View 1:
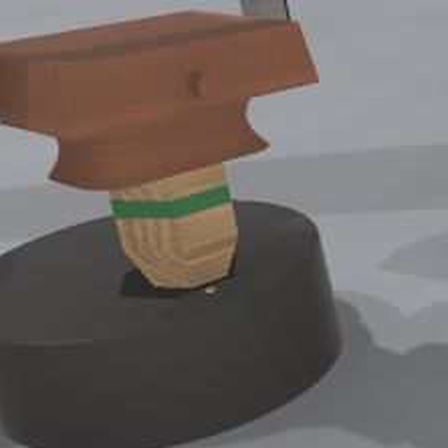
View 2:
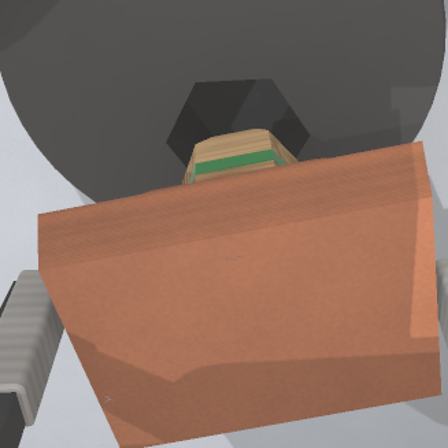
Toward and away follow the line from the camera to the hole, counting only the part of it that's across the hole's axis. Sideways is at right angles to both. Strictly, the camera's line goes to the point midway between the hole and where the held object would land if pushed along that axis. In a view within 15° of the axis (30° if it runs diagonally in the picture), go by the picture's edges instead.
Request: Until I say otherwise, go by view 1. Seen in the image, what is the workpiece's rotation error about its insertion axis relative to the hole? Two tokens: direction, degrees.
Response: anticlockwise 7
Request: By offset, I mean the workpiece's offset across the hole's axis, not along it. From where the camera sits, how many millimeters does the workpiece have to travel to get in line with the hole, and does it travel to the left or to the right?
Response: 2.4 mm, to the left
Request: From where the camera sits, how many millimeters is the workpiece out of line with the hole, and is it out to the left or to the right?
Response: 2.4 mm, to the right
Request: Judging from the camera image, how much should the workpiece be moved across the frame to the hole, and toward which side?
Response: 2.4 mm toward the left
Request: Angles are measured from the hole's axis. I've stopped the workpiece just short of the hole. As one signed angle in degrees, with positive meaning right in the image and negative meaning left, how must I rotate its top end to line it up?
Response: -3°
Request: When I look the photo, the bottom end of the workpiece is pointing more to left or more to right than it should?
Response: left
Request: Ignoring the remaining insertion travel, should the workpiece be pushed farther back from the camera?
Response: Yes.
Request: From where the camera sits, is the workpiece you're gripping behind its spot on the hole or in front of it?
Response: In front
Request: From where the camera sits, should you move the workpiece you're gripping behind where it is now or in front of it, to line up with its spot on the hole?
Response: Behind
